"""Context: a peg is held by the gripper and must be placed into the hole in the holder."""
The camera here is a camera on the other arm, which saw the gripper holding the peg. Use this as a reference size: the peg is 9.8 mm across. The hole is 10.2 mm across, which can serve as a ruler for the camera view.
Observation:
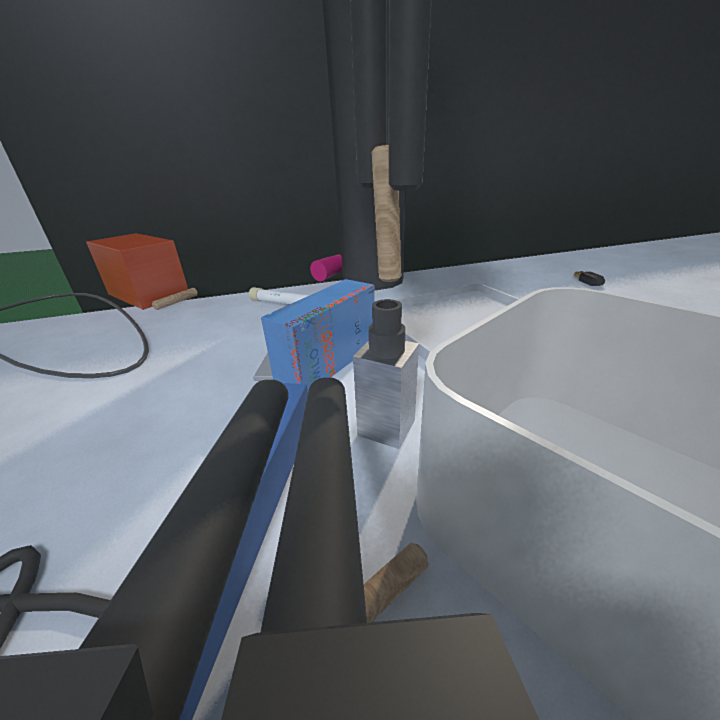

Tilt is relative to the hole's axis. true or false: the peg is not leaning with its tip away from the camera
true
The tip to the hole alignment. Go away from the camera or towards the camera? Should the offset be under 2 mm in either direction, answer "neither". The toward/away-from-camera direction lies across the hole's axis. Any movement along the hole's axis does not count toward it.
neither
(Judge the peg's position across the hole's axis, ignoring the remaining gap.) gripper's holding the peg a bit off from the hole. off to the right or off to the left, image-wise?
to the right
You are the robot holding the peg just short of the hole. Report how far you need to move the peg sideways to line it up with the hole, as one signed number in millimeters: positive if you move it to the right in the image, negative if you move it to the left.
-1.5 mm
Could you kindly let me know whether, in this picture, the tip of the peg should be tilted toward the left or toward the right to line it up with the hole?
The tip should be tilted toward the left.
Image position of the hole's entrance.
(386, 304)
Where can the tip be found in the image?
(390, 279)
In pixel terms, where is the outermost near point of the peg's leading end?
(390, 281)
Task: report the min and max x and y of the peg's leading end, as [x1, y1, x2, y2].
[382, 278, 397, 281]
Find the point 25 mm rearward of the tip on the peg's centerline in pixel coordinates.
(387, 219)
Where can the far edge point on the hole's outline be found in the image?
(387, 300)
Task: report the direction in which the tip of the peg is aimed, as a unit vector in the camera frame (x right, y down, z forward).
[0.08, 0.90, 0.43]
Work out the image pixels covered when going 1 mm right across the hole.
2.2
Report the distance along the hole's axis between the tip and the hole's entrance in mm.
12.0 mm
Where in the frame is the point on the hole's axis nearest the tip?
(386, 279)
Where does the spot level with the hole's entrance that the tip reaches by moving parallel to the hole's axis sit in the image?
(390, 305)
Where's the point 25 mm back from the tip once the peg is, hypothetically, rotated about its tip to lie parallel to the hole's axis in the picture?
(390, 220)
